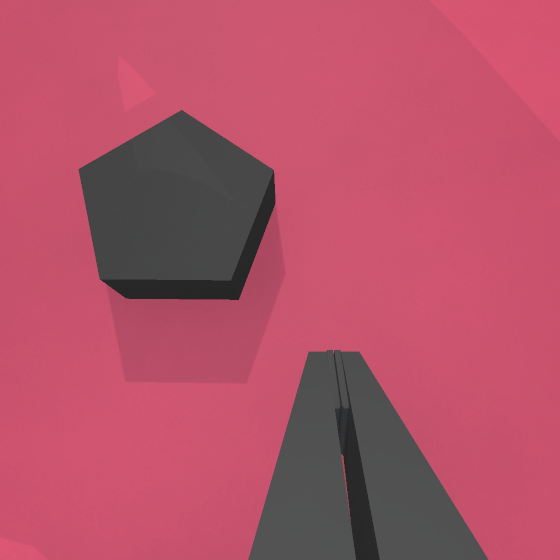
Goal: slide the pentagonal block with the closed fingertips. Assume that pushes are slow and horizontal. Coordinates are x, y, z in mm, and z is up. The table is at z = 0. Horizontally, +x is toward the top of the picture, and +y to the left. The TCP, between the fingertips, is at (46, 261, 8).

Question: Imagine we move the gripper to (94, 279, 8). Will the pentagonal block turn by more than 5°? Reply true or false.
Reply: true

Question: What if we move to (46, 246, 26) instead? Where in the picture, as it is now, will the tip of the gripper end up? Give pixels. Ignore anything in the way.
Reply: (425, 364)
